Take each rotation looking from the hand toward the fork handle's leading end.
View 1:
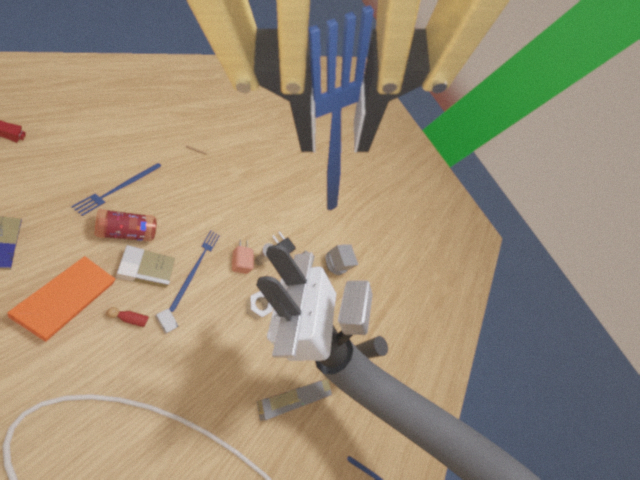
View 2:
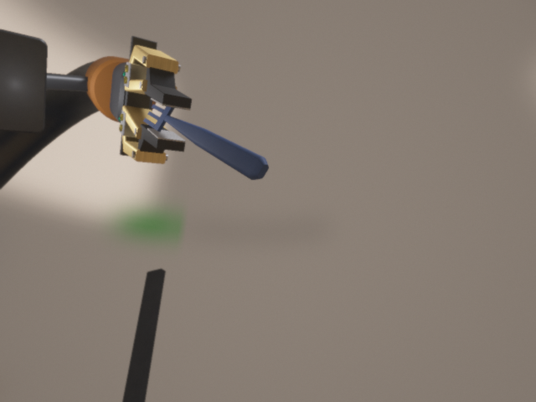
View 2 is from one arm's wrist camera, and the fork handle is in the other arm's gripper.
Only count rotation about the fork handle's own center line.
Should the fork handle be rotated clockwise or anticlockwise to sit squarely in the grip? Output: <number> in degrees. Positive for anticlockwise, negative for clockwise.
-23.5
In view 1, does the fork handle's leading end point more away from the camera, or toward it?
away
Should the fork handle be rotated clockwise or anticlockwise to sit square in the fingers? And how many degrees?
23.5° clockwise
